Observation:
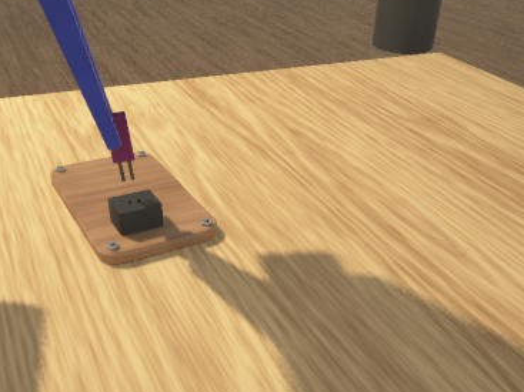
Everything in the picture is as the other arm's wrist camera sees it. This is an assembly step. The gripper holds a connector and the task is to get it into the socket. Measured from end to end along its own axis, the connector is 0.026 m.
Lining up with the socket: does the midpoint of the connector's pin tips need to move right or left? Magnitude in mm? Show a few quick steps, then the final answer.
Lower end at [128, 179], socket at [134, 201]
Gap along the axis ≈ 7.3 mm
Pushed straight in, it lands at [130, 196]
Its miss has a component of 4.0 px left
Scale that way ≈ 2.64 px/mm
Offset = 4.0 / 2.64 = 1.5 mm
=> Right, 1.5 mm
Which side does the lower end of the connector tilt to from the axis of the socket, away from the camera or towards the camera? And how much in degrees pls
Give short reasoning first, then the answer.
Lower end at [128, 179]
20 mm back along its center line: [117, 131]
If it were straight, that would be at [122, 129]
The difference has a component of 1.0 px towards the camera
At about 1.07 px/mm, that's 1.0 / 1.07 = 0.9 mm
Its rear end leans asin(0.9 / 20) = 3° that way, so its lower end points away from the camera
=> Away, 3°
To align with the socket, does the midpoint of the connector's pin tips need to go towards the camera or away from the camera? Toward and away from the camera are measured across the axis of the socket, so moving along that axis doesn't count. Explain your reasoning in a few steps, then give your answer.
Lower end at [128, 179], socket at [134, 201]
Gap along the axis ≈ 7.3 mm
Pushed straight in, it lands at [130, 196]
Its miss has a component of 4.8 px away from the camera
Scale that way ≈ 1.23 px/mm
Offset = 4.8 / 1.23 = 3.9 mm
=> Towards
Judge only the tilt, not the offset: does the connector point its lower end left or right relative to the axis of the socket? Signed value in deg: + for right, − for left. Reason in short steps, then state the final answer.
Lower end at [128, 179]
20 mm back along its center line: [117, 131]
If it were straight, that would be at [122, 129]
The difference has a component of 5.4 px left
At about 2.84 px/mm, that's 5.4 / 2.84 = 1.9 mm
Its rear end leans asin(1.9 / 20) = 5° that way, so its lower end points right
=> +5
